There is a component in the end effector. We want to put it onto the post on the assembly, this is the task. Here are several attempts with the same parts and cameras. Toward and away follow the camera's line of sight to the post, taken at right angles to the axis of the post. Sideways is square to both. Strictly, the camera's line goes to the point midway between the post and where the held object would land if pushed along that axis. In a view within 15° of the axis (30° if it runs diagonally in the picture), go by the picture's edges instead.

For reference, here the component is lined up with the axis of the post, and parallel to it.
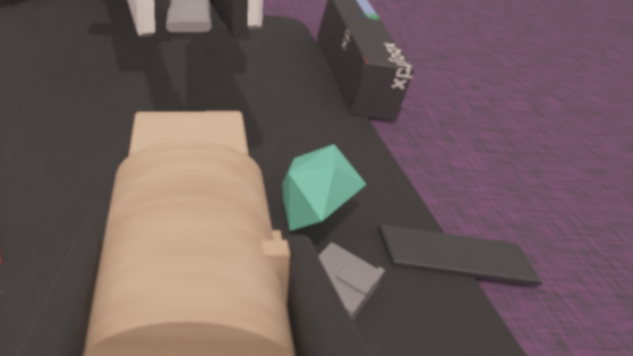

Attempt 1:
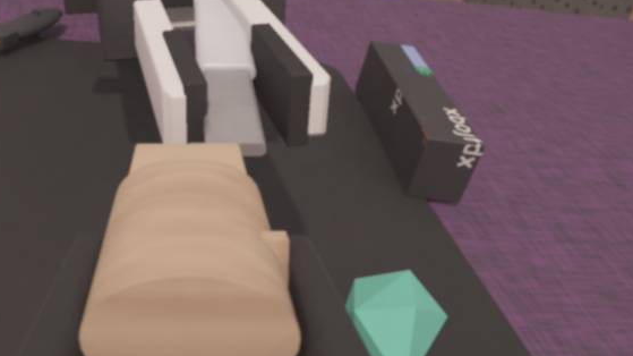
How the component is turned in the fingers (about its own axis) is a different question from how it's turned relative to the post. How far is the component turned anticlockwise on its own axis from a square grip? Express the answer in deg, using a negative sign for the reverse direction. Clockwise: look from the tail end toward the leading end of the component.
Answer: 0
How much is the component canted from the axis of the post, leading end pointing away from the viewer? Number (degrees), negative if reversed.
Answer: 12
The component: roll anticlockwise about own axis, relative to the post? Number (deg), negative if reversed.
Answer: 0
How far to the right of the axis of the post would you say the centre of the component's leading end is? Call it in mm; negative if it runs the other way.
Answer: -10
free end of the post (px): (235, 149)

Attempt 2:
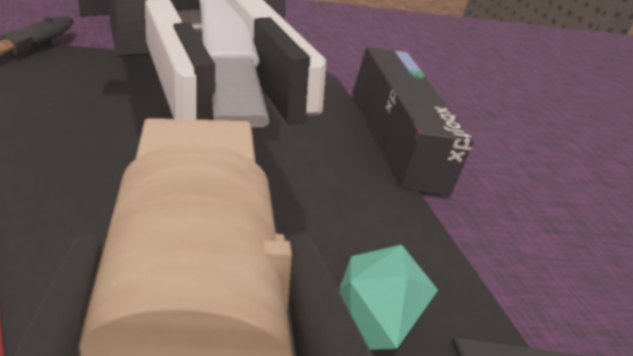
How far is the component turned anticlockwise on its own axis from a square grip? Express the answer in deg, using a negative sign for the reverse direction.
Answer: -1
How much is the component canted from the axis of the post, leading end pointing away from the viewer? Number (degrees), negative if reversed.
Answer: 1
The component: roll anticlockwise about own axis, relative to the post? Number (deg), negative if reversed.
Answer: -1
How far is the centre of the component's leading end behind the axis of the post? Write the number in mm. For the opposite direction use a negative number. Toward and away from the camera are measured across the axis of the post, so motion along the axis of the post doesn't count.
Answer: -7
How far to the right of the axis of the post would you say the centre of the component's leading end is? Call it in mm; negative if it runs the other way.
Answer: -10
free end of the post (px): (241, 121)

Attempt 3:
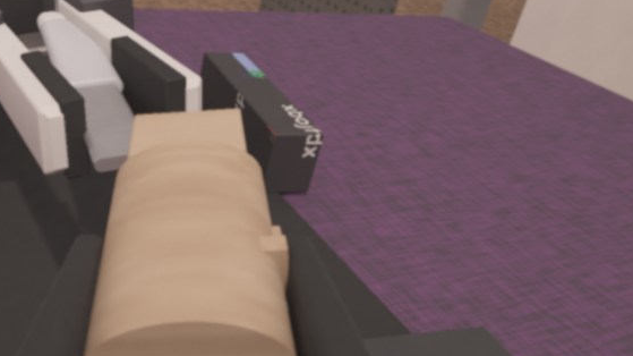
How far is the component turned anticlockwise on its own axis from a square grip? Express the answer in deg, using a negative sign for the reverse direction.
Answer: 4
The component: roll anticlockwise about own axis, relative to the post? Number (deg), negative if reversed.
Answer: 4
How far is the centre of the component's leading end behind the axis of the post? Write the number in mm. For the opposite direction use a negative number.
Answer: -1
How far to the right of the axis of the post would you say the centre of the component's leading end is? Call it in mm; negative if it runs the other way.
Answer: 14
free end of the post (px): (125, 161)

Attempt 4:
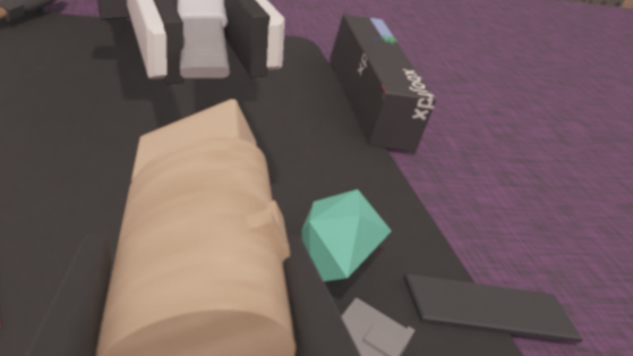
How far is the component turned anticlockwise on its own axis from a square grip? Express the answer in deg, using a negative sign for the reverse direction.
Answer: 25
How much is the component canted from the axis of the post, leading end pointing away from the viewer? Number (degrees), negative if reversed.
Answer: 2
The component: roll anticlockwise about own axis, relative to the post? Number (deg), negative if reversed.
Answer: 25
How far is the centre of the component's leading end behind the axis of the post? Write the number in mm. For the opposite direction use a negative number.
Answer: -5
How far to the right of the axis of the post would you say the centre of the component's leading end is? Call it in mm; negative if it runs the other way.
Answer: -2
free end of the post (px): (204, 72)

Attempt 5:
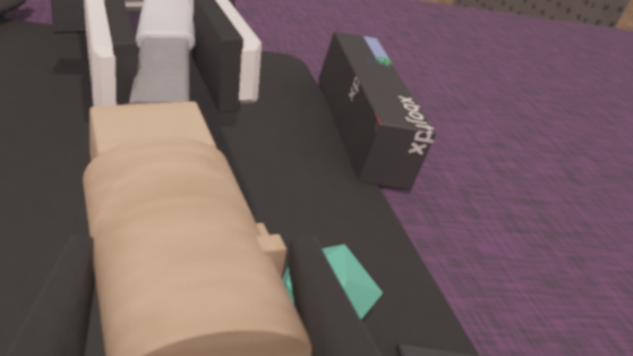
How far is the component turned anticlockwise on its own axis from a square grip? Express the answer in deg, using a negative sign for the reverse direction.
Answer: -4
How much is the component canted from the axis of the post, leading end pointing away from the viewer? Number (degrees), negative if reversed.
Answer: -3
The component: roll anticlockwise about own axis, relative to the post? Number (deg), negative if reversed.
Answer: -2
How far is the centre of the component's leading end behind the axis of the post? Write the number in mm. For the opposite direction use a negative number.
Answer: -1
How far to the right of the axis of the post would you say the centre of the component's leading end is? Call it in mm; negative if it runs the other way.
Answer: -3
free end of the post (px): (159, 108)

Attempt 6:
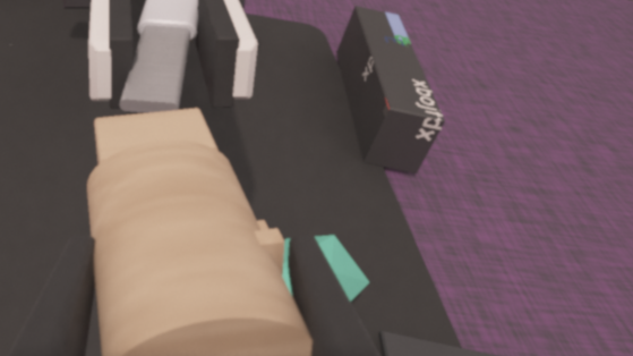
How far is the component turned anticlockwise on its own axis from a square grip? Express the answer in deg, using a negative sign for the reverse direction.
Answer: 0
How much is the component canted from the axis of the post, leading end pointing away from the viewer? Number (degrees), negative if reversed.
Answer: 8
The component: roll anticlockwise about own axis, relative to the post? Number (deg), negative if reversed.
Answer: 3
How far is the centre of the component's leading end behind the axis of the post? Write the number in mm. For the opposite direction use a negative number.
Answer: -1
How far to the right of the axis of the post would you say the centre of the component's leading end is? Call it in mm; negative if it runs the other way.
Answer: 1
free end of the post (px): (148, 106)

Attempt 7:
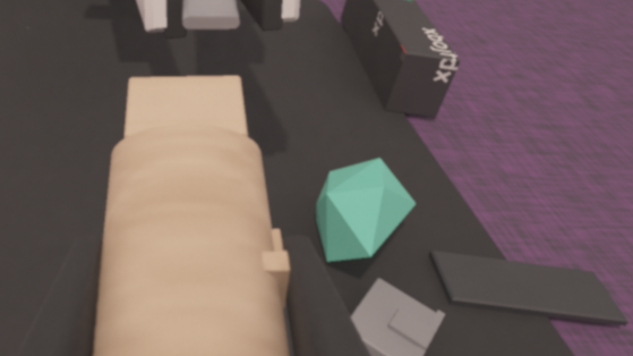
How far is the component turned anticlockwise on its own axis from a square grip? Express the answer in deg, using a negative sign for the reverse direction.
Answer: 0
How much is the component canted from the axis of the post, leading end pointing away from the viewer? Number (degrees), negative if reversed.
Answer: -12
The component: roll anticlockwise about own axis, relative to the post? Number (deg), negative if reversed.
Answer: 0
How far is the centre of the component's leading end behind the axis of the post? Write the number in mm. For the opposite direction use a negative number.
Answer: 4
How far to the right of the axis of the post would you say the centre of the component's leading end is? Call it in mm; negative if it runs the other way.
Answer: -6
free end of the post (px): (211, 22)
